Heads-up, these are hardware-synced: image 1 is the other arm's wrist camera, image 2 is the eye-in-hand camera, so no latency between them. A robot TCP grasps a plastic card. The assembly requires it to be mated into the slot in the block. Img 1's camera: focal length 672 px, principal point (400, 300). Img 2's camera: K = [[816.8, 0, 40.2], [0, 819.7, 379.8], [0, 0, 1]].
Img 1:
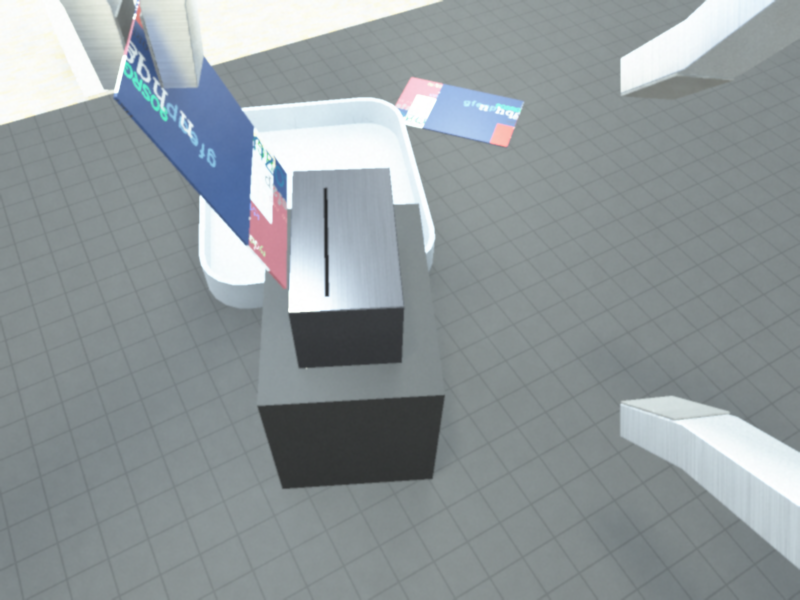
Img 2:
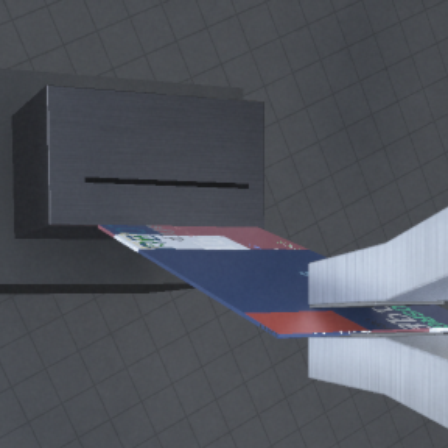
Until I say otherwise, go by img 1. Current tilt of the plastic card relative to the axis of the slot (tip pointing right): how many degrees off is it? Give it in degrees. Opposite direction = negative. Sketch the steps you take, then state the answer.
Tip at (286, 228)
50 mm back along its center line: (208, 128)
If it were straight, that would be at (267, 112)
The difference has a component of 61.1 px left
At about 3.39 px/mm, that's 61.1 / 3.39 = 18.0 mm
Its tail end leans asin(18.0 / 50) = 21° that way, so its tip points right
Answer: +21

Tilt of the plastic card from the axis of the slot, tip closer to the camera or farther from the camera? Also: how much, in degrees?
Farther, 1°

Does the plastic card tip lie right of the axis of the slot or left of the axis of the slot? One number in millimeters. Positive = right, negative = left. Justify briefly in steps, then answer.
Tip at (286, 228), slot at (326, 238)
Gap along the axis ≈ 6.5 mm
Pushed straight in, it lands at (288, 240)
Its miss has a component of 38.0 px left
Scale that way ≈ 2.74 px/mm
Offset = 38.0 / 2.74 = 13.9 mm
Answer: -13.9

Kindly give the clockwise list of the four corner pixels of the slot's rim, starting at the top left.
(323, 189), (327, 188), (329, 295), (324, 295)

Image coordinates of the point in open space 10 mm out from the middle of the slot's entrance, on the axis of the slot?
(324, 219)

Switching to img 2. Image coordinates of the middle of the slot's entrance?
(169, 183)

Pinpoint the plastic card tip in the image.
(180, 227)

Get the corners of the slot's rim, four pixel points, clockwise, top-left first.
(86, 177), (246, 183), (246, 188), (86, 182)

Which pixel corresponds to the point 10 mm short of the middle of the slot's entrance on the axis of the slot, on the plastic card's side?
(185, 177)

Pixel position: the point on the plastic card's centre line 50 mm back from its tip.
(282, 279)

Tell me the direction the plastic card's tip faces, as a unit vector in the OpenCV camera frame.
[-0.35, -0.41, 0.84]

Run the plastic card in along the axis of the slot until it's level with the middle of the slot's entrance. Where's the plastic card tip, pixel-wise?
(170, 230)
